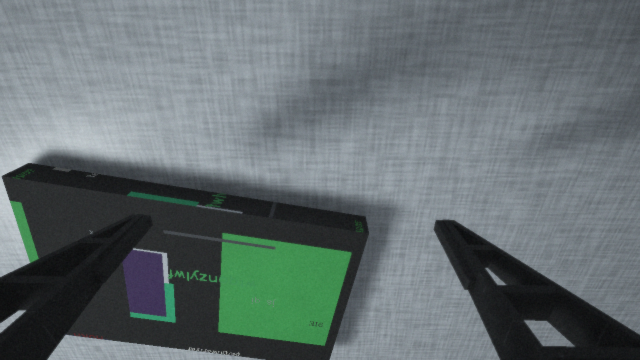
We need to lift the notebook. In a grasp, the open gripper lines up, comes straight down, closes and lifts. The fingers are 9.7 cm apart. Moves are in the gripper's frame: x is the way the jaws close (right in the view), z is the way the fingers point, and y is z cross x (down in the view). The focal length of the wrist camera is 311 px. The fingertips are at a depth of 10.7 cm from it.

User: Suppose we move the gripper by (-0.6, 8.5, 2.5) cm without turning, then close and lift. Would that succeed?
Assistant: No.

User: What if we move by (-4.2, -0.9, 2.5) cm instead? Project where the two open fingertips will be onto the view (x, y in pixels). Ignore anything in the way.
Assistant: (76, 164) and (315, 168)
